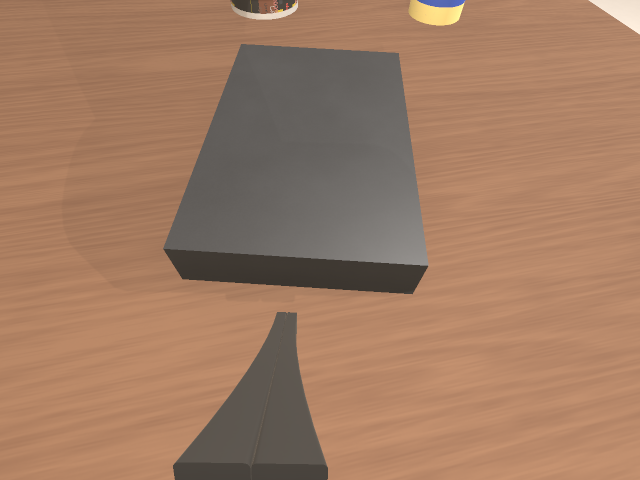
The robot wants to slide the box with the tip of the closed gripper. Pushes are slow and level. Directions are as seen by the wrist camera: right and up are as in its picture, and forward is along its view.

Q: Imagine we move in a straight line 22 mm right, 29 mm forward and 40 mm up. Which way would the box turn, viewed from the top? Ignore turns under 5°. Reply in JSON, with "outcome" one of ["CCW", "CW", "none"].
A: {"outcome": "CCW"}

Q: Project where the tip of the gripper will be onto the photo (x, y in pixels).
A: (339, 221)

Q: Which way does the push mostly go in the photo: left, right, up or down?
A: up

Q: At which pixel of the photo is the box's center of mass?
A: (310, 145)

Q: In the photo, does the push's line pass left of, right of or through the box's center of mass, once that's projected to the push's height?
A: Right of it

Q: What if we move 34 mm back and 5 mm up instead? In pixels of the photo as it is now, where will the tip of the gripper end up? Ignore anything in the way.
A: (276, 331)

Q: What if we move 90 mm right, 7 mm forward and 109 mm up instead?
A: (508, 52)

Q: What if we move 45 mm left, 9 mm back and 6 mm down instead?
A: (160, 342)

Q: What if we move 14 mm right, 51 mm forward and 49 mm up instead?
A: (321, 208)

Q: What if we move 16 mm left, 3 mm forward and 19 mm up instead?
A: (248, 272)
